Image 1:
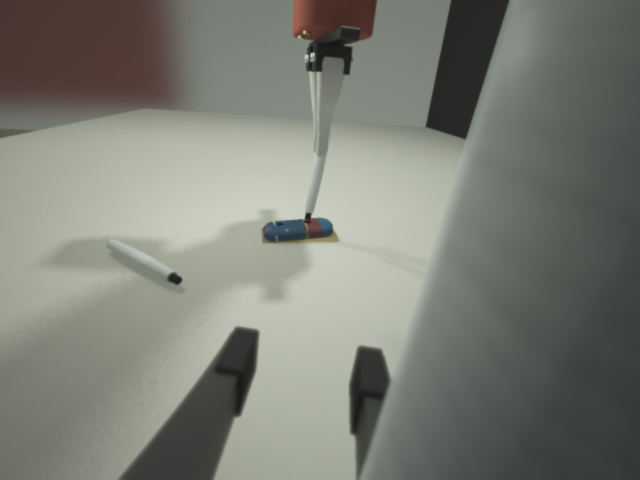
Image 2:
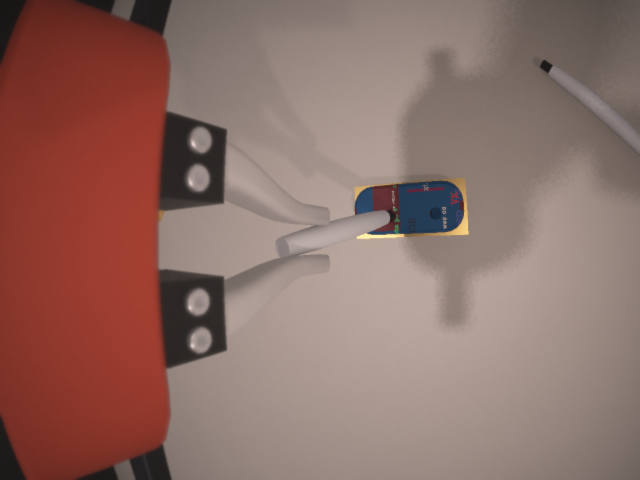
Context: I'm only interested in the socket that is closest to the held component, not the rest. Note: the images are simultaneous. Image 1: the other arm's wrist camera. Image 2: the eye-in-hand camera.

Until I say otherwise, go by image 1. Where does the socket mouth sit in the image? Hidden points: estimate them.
(307, 221)
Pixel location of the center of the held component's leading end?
(307, 219)
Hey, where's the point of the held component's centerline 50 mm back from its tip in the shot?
(319, 161)
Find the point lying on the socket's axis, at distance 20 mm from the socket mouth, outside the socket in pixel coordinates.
(307, 200)
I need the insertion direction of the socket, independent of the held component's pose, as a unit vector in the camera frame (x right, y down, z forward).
[0.00, 0.90, 0.45]
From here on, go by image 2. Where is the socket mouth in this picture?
(390, 216)
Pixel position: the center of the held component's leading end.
(389, 215)
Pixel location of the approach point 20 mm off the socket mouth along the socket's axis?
(380, 213)
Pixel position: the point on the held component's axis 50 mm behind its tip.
(328, 234)
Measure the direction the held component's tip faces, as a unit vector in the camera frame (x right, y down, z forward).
[0.66, -0.20, 0.73]
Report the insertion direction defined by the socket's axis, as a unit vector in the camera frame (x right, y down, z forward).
[0.46, -0.02, 0.89]
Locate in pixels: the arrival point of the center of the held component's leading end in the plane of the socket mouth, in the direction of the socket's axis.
(390, 216)
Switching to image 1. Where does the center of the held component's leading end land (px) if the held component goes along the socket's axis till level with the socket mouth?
(307, 221)
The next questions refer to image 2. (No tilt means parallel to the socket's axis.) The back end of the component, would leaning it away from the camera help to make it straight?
No
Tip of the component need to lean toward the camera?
No
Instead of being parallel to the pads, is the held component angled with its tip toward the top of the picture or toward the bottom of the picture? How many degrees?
up, 12°
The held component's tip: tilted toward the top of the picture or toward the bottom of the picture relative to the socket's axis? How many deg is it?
up, 13°
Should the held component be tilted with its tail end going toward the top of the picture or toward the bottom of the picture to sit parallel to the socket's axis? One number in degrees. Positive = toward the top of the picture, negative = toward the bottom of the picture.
13
